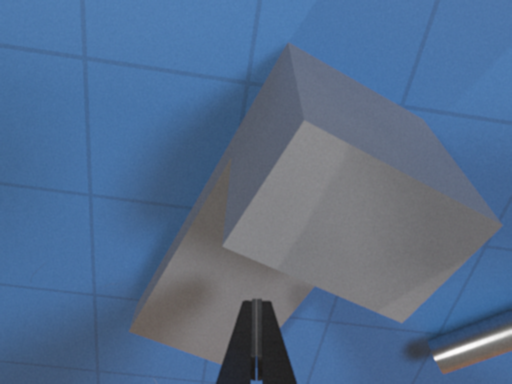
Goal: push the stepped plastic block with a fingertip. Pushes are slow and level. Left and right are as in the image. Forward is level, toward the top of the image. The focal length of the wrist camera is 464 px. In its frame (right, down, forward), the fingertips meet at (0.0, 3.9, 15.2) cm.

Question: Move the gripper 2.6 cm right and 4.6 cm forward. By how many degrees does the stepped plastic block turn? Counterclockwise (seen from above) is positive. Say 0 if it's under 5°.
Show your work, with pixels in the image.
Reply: The push goes from (256, 310) to (352, 190).
In the image, it goes mostly up.
The center of mass is at (292, 216). Projected to the push's height, it's at (297, 259).
The push's line passes through the center of mass.
Pushing up, through the center of mass, slides it with almost no turn.
Answer: 0
